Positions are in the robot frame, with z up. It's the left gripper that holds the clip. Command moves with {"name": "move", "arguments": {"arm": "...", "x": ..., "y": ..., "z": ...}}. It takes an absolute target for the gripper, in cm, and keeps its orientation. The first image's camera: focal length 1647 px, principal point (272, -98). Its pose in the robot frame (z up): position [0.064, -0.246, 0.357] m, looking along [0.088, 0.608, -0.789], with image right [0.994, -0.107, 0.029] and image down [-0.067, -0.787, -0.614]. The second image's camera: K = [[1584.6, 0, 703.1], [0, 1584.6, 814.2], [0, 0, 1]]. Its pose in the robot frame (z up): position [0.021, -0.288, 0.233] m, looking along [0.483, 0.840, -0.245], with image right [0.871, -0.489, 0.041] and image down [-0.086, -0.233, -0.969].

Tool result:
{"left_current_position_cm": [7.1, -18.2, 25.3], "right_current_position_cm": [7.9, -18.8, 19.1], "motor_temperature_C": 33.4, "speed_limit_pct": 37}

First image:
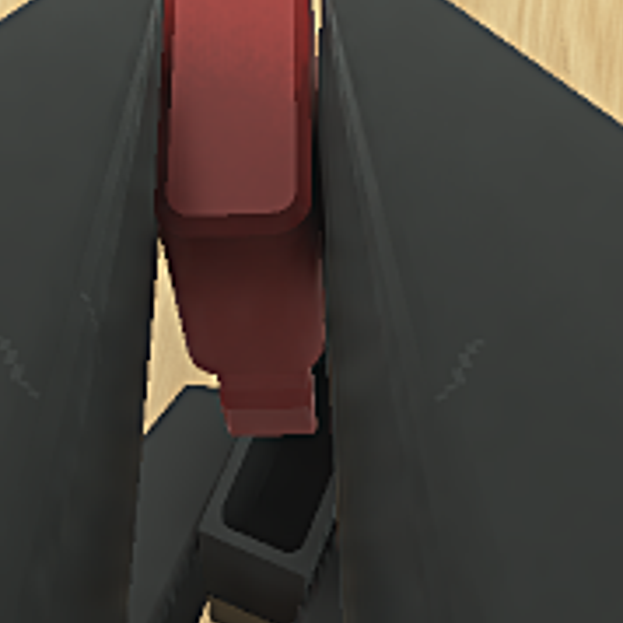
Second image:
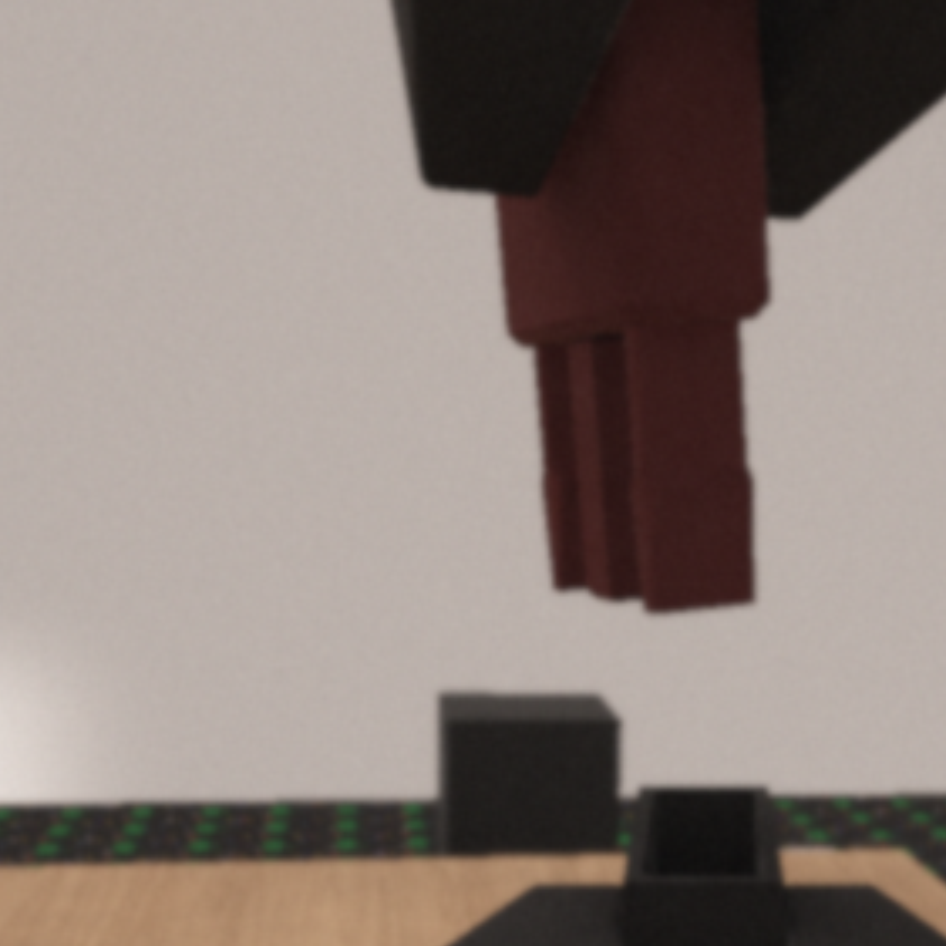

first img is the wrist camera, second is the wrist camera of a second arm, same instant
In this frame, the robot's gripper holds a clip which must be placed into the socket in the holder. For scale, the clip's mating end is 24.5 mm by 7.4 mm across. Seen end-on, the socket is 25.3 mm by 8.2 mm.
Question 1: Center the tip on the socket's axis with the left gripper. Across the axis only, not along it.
{"name": "move", "arguments": {"arm": "left", "x": 7.4, "y": -18.5, "z": 25.3}}
